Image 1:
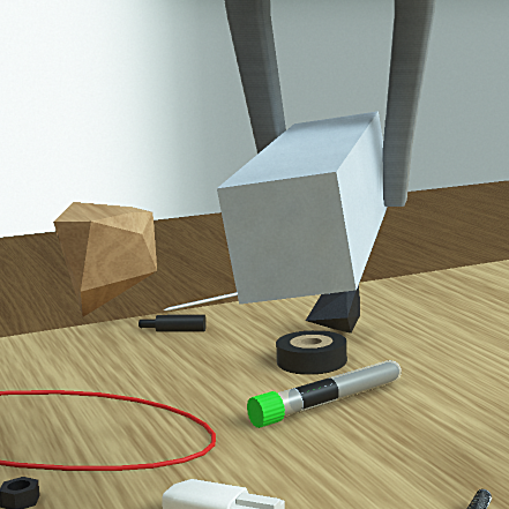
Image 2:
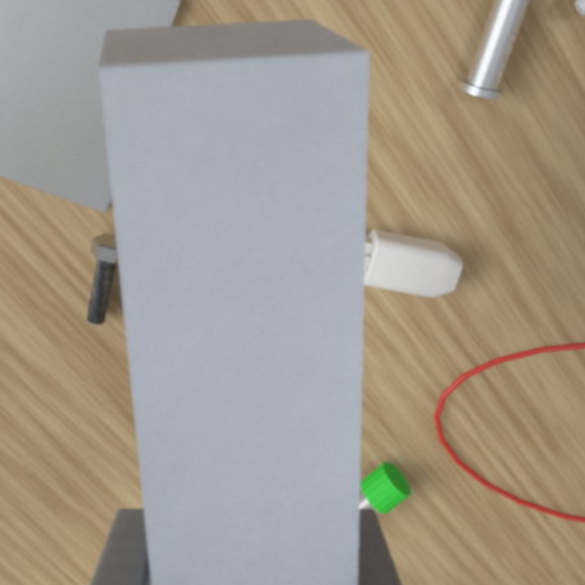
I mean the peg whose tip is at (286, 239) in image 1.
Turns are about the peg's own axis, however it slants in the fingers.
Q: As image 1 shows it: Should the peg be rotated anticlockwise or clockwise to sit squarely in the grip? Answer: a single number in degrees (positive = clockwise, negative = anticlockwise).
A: 8
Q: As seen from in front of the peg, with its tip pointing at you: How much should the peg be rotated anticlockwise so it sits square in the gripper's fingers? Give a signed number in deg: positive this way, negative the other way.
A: -8
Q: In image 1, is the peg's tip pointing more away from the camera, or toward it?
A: toward
